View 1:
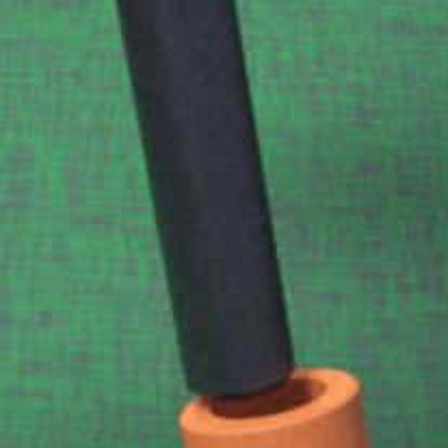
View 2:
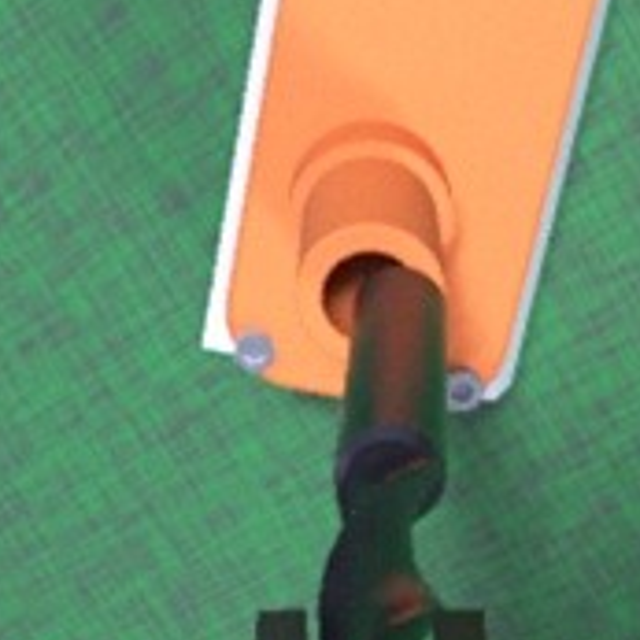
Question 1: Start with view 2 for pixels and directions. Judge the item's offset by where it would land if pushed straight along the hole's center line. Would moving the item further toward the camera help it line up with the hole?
Yes

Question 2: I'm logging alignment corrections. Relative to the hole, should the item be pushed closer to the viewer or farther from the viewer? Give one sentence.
It should be pushed closer to the viewer.

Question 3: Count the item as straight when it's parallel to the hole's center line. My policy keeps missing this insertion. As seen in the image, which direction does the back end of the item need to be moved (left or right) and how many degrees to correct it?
Right, 2 degrees

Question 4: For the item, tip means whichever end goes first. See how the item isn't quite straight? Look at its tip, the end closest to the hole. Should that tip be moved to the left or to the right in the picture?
Left

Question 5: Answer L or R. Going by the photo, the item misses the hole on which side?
R

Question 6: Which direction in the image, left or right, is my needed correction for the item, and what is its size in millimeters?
Left, 3.7 mm

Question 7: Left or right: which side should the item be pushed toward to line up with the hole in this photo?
left
